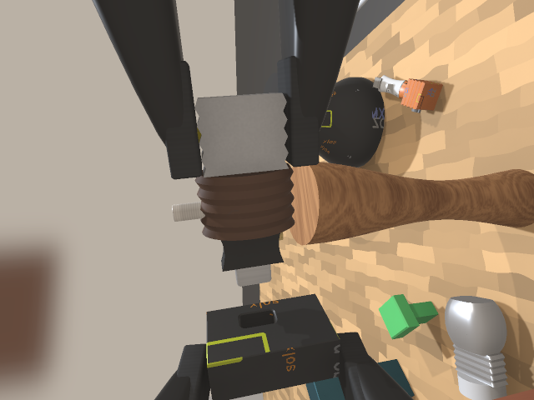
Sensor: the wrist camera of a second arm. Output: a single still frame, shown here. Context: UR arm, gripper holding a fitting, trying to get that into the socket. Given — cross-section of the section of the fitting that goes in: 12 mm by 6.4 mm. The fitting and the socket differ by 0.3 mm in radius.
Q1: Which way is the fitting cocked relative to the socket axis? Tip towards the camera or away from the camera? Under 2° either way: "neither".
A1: neither
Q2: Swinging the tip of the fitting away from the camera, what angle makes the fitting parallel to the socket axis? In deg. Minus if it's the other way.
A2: 0
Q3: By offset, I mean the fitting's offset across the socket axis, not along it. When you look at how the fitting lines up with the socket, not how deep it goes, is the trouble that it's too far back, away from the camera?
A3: Yes
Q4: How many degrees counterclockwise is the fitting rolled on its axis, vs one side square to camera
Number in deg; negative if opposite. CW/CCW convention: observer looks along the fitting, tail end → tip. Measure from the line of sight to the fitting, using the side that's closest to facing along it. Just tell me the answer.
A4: +6
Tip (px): (253, 279)
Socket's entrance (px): (257, 318)
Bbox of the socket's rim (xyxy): [238, 308, 277, 328]
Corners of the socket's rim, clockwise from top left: (238, 314), (272, 308), (277, 321), (240, 328)
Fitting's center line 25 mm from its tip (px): (248, 213)
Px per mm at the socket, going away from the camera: 2.0
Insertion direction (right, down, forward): [0.06, 0.94, 0.34]
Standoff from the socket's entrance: 13.3 mm
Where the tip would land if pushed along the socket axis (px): (256, 310)
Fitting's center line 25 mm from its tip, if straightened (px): (248, 213)
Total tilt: 0°
